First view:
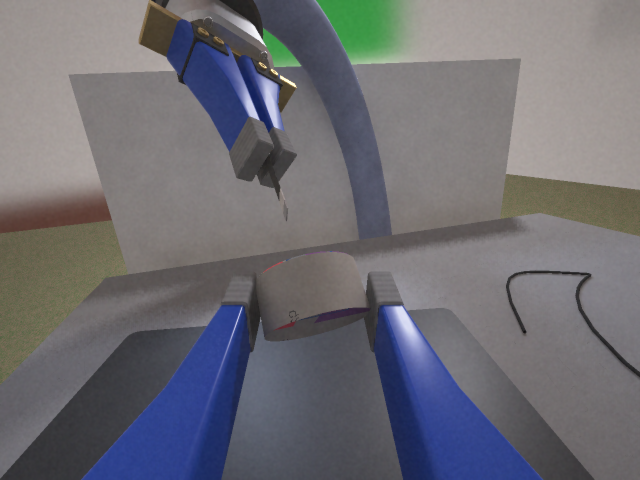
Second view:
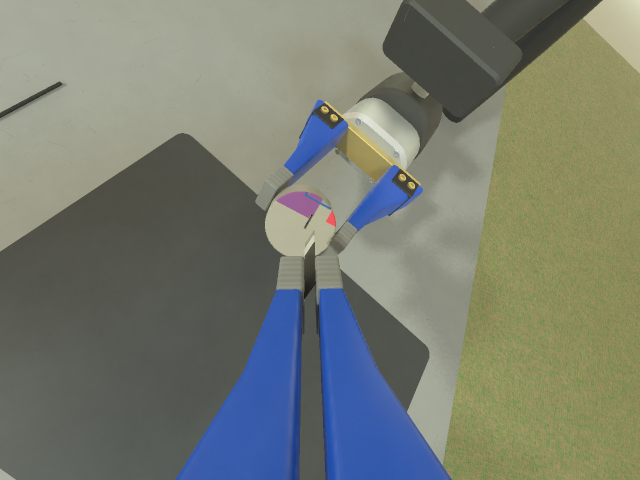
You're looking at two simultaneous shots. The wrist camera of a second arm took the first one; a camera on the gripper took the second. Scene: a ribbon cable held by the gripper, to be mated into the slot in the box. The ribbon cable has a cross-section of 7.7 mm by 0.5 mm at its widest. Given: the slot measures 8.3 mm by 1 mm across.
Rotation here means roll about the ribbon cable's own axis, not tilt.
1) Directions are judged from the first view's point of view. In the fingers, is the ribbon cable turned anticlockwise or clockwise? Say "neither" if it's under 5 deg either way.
Anticlockwise
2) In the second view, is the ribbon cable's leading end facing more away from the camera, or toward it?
Away
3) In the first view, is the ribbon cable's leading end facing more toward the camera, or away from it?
Toward
